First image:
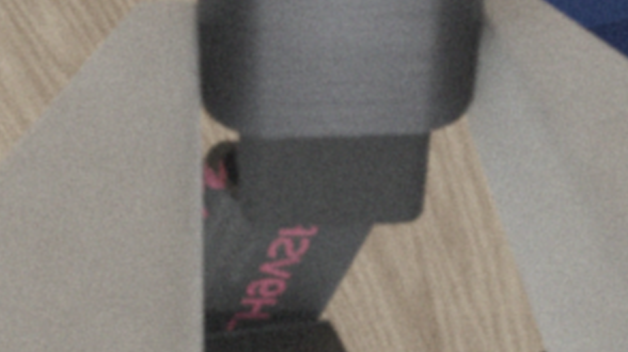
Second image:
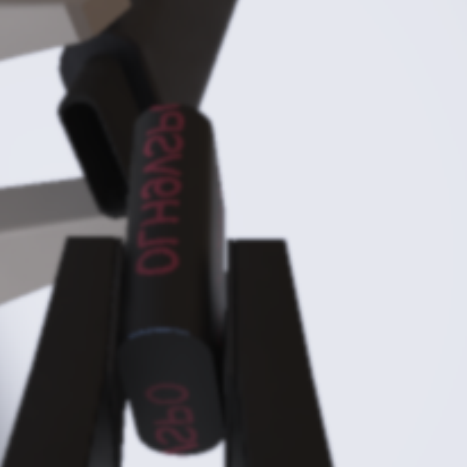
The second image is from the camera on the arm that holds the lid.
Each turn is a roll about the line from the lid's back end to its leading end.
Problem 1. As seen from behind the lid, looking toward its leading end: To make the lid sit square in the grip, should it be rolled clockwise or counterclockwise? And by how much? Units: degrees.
7° clockwise
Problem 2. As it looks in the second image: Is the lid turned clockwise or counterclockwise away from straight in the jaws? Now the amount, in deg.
7° counterclockwise
